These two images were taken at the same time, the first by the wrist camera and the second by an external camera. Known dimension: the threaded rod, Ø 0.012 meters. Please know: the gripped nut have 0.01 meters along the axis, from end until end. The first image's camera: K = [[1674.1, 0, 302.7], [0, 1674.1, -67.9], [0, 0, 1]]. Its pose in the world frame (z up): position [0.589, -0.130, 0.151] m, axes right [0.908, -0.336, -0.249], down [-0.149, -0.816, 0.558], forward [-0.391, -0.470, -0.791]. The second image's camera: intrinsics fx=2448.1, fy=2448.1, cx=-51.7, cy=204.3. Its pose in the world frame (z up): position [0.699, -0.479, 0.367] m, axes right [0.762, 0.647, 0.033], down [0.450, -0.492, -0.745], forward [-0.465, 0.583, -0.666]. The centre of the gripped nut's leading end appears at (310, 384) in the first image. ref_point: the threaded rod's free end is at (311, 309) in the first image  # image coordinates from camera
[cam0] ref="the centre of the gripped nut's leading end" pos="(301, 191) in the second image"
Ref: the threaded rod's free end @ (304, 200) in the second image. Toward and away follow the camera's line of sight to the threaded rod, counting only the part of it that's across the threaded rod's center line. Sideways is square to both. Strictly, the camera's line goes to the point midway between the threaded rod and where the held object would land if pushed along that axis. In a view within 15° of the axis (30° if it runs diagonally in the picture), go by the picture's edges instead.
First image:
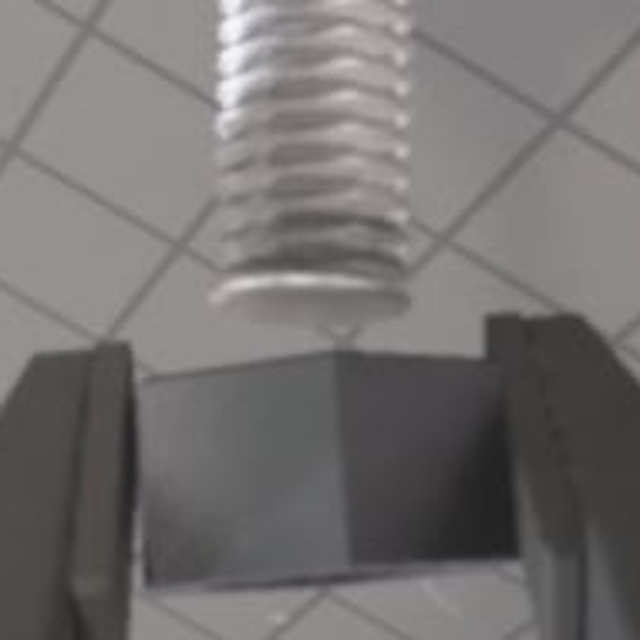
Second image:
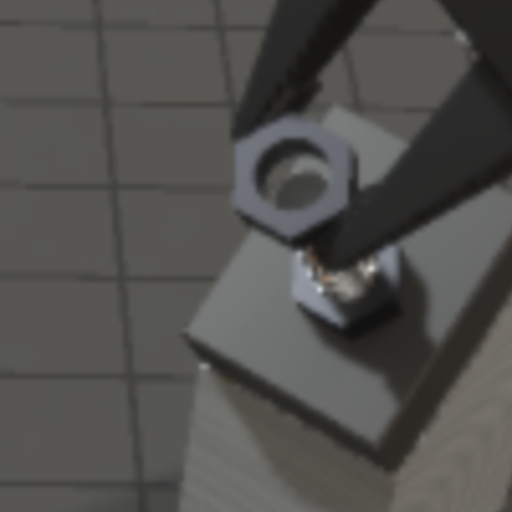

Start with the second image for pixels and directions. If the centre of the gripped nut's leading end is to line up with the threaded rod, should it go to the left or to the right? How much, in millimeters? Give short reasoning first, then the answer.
Leading end at (301, 191), threaded rod at (304, 200)
Gap along the axis ≈ 4.2 mm
Pushed straight on, it lands at (306, 200)
Its miss has a component of 1.5 px to the right
Scale that way ≈ 5.84 px/mm
Offset = 1.5 / 5.84 = 0.3 mm
Final answer: 0.3 mm left
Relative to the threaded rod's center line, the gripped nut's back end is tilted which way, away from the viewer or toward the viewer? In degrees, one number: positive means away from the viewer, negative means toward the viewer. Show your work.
If it were straight, the gripped nut would be seen about 24° from end-on
It's seen about 19° from end-on
Its back end leans 24 - 19 = 5° toward the viewer, so its leading end points away from the viewer
Final answer: -5
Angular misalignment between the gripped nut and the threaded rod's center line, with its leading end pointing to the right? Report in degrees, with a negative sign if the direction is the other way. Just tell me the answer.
-1
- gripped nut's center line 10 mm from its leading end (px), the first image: (324, 576)
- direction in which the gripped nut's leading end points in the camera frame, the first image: [-0.07, -0.91, 0.40]
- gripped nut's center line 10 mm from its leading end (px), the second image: (292, 174)
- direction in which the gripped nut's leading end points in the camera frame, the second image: [0.28, 0.28, 0.92]
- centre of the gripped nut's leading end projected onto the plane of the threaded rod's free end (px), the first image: (311, 308)
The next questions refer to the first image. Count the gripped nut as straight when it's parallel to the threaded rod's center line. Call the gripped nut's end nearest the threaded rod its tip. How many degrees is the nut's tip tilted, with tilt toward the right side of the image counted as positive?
-5°
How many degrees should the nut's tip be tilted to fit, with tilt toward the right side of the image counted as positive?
5°
